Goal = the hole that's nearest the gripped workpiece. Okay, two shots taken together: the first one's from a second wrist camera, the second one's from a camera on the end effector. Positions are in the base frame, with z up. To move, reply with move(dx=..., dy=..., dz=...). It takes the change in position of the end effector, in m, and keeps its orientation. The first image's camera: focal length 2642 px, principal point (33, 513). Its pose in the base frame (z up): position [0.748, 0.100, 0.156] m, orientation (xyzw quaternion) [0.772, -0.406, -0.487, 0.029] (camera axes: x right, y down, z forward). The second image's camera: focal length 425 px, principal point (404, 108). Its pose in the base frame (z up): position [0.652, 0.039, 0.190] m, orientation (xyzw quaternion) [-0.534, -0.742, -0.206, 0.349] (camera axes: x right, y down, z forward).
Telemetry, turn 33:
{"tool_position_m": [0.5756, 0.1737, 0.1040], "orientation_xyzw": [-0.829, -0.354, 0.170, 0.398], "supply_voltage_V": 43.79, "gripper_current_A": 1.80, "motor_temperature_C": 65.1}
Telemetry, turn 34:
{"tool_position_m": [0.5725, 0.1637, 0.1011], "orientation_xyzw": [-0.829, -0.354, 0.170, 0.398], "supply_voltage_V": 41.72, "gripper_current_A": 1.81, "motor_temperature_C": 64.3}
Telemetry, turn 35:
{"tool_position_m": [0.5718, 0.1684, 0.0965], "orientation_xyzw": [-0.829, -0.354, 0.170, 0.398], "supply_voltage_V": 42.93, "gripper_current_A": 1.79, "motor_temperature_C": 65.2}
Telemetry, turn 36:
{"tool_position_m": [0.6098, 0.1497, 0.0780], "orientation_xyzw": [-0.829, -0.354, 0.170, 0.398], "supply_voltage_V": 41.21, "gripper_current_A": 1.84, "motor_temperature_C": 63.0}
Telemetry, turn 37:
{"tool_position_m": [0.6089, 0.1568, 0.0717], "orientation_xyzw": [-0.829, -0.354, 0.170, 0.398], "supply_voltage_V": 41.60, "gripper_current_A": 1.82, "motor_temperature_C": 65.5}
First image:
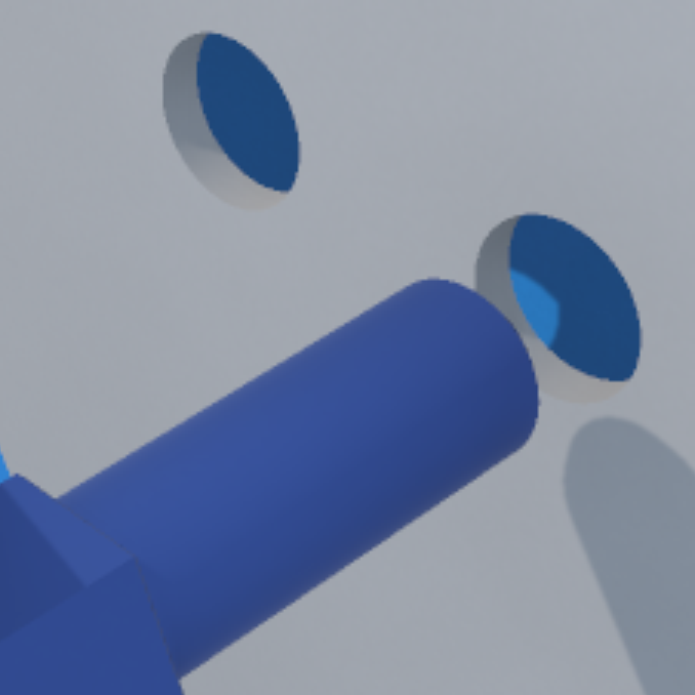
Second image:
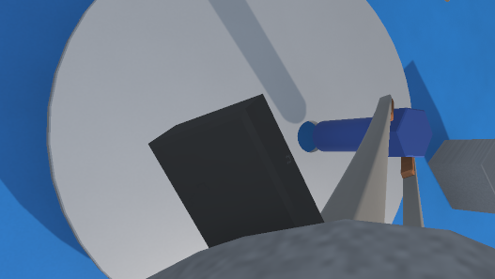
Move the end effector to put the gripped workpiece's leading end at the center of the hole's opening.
move(dx=-0.0001, dy=-0.0001, dz=-0.0096)

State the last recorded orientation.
[-0.829, -0.354, 0.170, 0.398]

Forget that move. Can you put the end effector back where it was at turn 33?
move(dx=-0.0333, dy=0.0169, dz=0.0323)

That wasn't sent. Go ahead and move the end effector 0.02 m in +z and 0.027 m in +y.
move(dx=0.0000, dy=0.0270, dz=0.0200)
